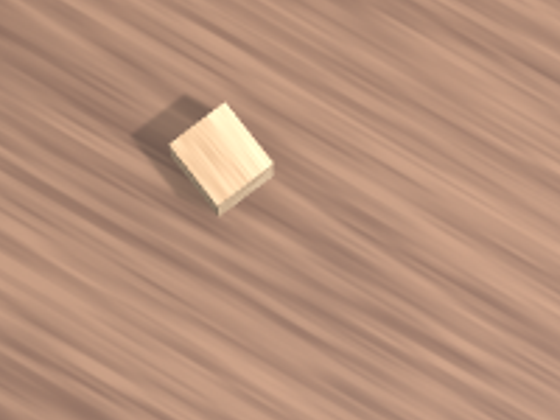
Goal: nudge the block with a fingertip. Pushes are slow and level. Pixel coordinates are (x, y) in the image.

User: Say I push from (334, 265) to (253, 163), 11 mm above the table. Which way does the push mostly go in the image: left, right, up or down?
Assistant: up

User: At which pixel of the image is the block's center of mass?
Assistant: (221, 160)

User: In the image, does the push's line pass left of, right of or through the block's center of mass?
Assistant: Right of it

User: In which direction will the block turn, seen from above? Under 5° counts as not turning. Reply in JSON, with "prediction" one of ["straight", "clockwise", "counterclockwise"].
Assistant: {"prediction": "counterclockwise"}
